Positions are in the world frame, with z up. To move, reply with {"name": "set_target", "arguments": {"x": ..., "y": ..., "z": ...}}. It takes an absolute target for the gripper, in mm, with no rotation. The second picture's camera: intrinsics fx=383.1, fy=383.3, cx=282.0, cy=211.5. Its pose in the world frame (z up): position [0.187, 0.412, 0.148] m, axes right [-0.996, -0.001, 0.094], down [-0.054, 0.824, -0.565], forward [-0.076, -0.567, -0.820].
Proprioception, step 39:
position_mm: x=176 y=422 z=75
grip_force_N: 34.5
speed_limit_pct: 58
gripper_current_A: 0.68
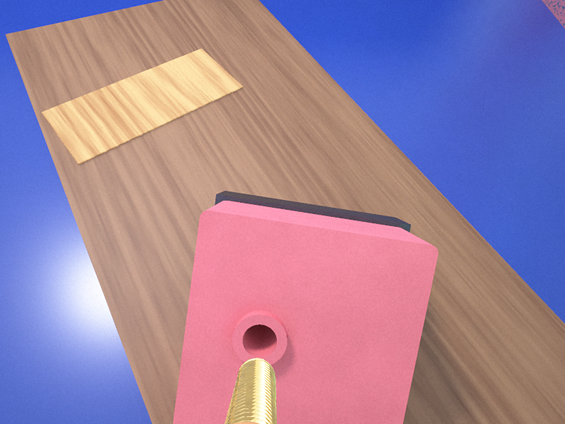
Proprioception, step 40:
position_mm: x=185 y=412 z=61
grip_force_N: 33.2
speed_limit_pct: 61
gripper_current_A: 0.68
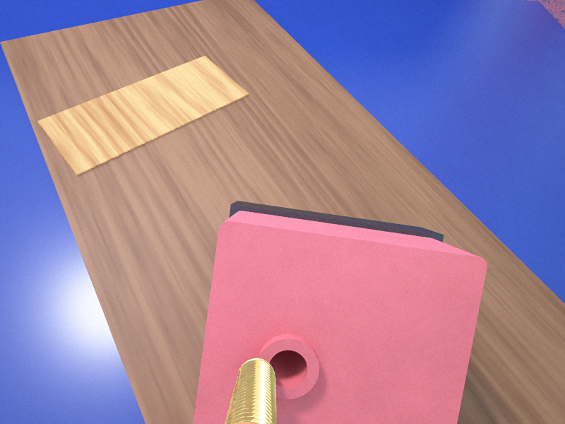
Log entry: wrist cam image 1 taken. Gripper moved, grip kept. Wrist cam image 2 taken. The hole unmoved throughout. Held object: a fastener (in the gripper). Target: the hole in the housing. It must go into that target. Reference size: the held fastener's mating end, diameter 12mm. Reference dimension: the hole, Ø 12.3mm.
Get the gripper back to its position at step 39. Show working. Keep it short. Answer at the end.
Now at x=185 y=412 z=61
Move by x=-9 y=10 z=14
x: 185 - 9 = 176
y: 412 + 10 = 422
z: 61 + 14 = 75
Final answer: {"name": "set_target", "arguments": {"x": 176, "y": 422, "z": 75}}
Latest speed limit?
61%
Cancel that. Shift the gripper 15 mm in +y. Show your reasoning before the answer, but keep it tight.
Now at x=185 y=412 z=61
Move by x=0 y=15 z=0
x: 185 + 0 = 185
y: 412 + 15 = 427
z: 61 + 0 = 61
Final answer: {"name": "set_target", "arguments": {"x": 185, "y": 427, "z": 61}}
